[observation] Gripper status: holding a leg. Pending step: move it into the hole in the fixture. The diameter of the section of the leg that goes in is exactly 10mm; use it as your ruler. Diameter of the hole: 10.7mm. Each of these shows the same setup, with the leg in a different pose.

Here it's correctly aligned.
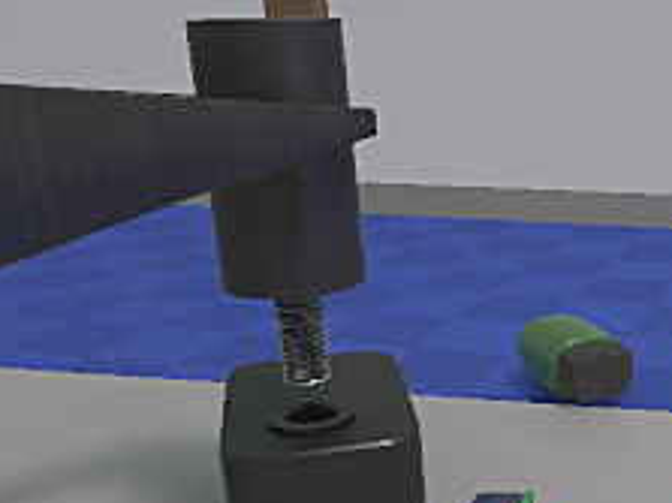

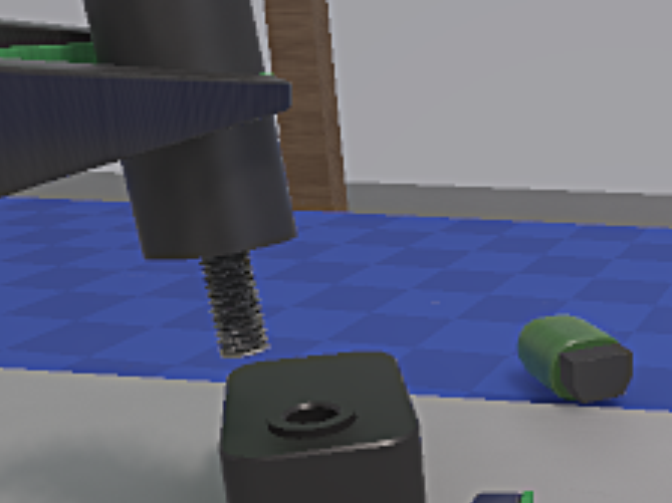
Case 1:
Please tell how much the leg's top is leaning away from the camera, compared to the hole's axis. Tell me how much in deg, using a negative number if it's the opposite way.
5
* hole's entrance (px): (311, 412)
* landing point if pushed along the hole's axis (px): (256, 432)

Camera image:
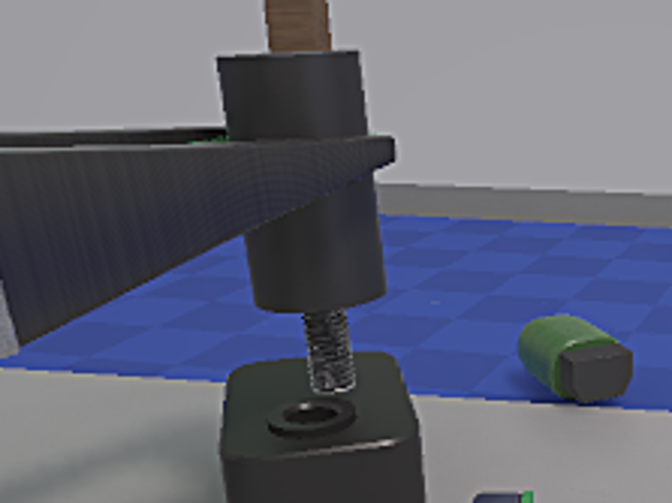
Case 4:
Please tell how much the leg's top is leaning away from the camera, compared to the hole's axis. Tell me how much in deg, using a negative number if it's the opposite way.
2
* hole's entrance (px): (311, 412)
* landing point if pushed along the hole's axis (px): (334, 391)

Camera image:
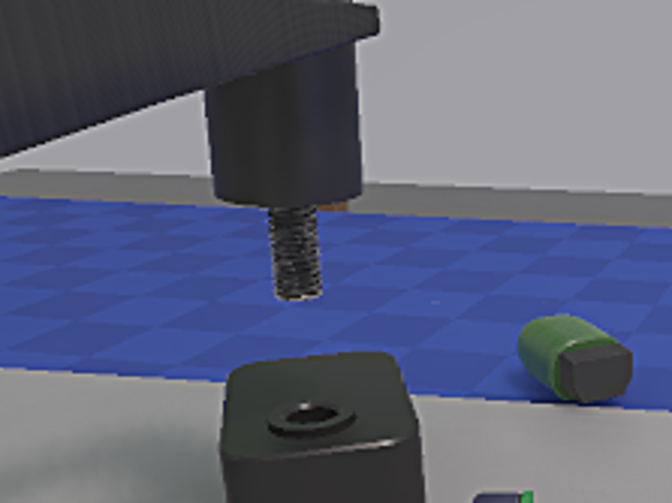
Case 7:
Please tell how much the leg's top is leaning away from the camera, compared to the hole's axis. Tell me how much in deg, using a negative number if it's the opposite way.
-2
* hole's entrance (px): (311, 412)
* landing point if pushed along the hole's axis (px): (312, 412)

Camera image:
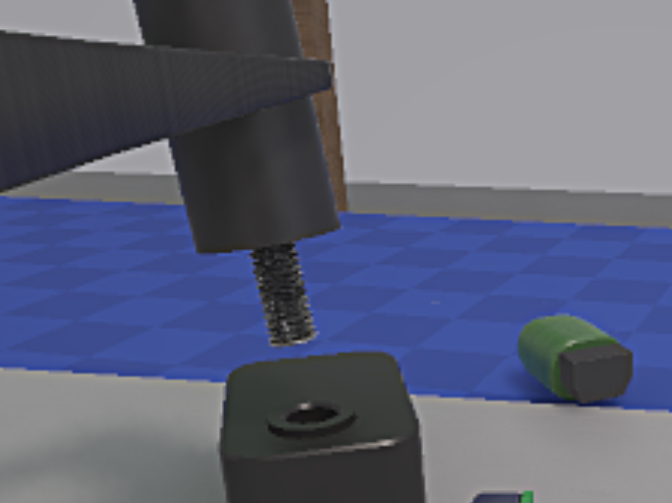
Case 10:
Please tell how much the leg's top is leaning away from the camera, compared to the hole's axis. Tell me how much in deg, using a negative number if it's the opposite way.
7
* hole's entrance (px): (311, 412)
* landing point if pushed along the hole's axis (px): (303, 416)

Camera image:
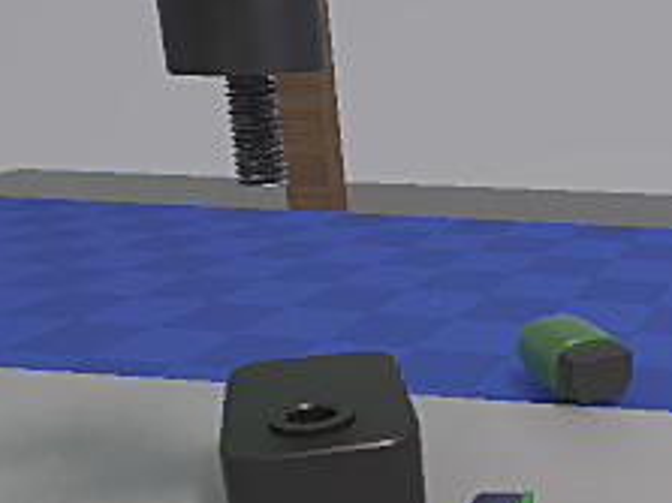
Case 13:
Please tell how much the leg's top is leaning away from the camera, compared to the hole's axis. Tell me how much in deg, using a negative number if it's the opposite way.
0
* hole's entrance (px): (311, 412)
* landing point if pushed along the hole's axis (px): (292, 419)

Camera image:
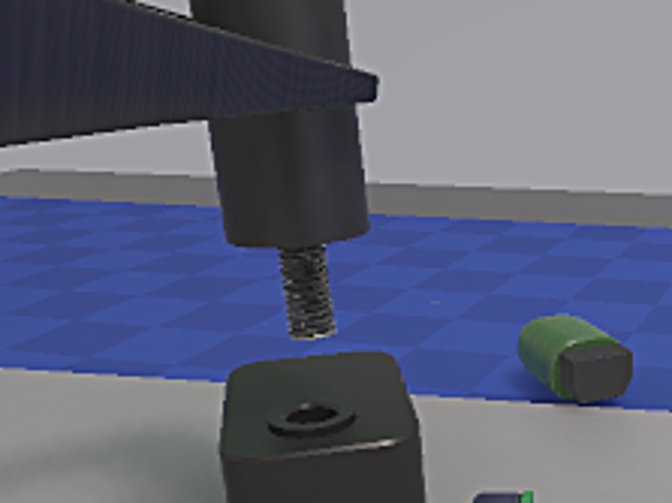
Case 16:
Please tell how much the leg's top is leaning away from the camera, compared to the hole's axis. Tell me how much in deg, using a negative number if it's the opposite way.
1
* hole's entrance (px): (311, 412)
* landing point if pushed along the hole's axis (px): (321, 410)

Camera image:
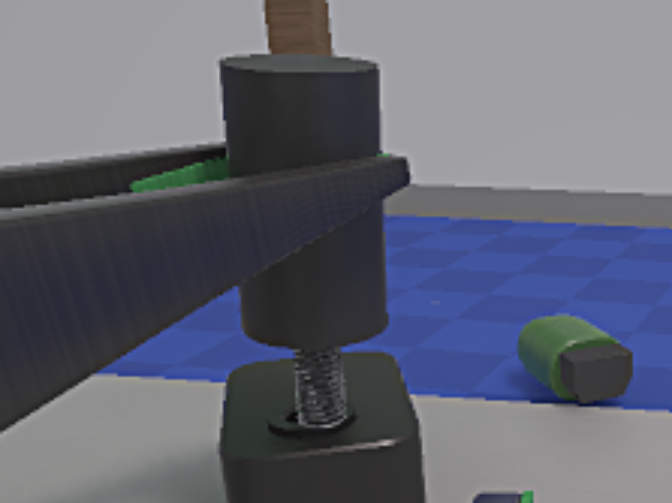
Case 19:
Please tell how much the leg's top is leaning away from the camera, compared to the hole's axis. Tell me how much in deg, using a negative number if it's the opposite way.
-3
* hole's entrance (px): (311, 412)
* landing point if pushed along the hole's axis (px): (322, 421)
